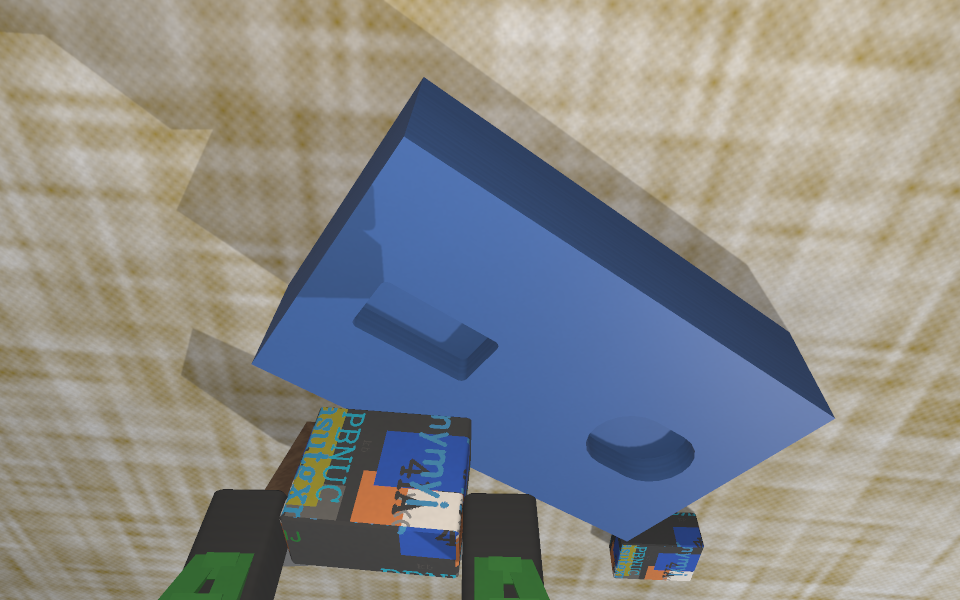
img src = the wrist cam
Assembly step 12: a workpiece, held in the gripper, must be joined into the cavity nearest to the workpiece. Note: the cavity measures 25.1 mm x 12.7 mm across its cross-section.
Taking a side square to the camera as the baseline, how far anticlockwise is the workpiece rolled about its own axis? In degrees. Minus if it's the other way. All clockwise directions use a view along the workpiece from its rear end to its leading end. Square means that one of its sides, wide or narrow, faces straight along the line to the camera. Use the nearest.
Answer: 11.8
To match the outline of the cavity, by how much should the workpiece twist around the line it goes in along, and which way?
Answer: Clockwise, 34.1°.
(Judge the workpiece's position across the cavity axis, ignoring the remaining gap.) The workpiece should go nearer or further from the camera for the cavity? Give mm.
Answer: Nearer, 3 mm.
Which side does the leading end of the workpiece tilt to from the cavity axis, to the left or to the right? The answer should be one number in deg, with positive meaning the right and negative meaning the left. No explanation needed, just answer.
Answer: 2.2
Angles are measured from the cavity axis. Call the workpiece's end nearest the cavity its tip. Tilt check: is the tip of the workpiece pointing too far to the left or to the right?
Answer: right
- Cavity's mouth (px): (426, 334)
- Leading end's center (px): (397, 435)
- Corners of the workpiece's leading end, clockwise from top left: (320, 404), (471, 416), (470, 463), (329, 452)
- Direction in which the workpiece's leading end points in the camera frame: [0.09, -0.60, 0.80]
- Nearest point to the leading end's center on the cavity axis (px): (411, 423)
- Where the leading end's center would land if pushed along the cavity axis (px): (413, 345)
